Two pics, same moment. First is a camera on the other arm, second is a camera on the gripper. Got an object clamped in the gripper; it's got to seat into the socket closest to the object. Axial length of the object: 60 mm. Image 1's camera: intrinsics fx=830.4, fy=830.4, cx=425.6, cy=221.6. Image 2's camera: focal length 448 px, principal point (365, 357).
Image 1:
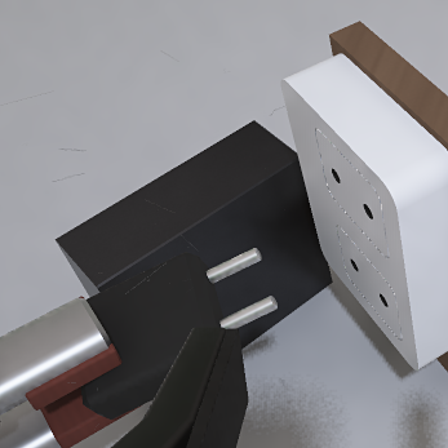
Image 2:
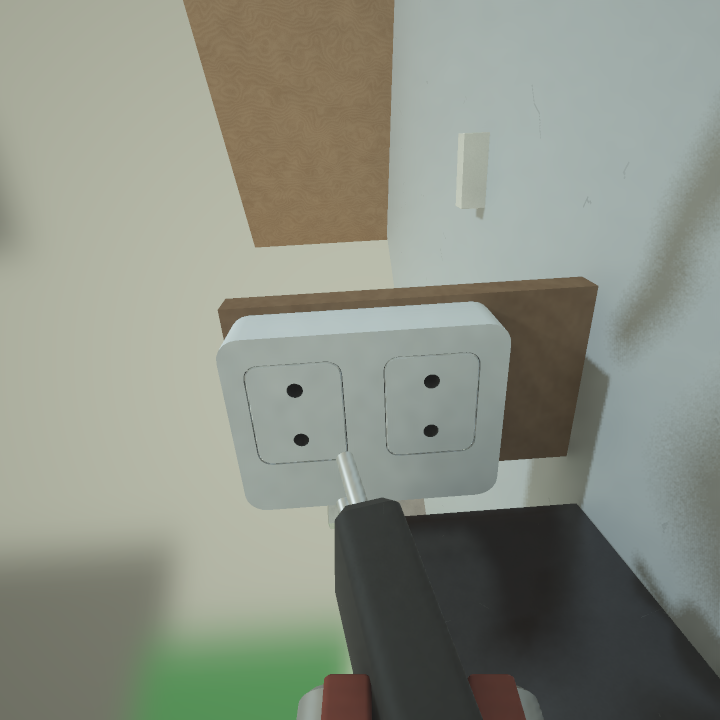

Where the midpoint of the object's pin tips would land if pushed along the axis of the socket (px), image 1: (359, 227)
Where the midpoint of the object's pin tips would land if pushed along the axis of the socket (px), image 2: (342, 410)
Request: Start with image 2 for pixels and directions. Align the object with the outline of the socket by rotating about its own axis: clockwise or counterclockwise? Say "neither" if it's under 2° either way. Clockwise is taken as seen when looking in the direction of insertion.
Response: Counterclockwise
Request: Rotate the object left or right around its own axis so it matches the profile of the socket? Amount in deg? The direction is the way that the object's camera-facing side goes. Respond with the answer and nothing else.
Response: Left, 3°
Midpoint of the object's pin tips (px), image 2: (343, 479)
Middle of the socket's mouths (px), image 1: (351, 193)
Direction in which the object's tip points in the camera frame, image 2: [-0.27, -0.62, 0.74]
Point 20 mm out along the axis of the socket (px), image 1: (293, 223)
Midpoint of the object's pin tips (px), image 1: (267, 276)
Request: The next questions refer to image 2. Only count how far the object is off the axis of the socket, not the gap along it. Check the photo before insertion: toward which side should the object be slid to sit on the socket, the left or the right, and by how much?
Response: The left, 14 mm
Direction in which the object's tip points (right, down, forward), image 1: [0.90, -0.43, 0.02]
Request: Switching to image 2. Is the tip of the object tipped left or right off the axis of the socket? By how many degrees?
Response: Left, 14°
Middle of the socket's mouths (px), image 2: (298, 416)
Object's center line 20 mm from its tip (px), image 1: (206, 306)
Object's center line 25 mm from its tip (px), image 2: (371, 573)
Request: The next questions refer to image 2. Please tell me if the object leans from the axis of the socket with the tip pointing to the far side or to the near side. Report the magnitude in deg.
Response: Near side, 12°
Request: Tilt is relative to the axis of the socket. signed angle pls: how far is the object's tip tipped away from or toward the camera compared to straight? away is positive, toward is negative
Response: -12°
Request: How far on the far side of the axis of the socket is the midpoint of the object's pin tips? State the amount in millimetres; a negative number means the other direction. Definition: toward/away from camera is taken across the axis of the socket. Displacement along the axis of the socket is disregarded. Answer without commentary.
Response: -3
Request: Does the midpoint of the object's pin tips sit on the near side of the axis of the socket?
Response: Yes
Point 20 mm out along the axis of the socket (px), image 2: (292, 455)
